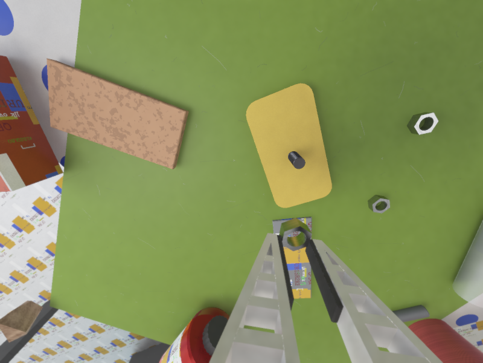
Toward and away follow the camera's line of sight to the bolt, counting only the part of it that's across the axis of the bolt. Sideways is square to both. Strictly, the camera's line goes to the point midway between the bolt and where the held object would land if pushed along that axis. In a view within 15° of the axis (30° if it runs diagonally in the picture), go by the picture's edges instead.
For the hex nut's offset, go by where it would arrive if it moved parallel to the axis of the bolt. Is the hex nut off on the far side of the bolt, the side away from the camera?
Yes

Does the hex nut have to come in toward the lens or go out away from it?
in

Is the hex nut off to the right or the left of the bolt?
It's off to the left.
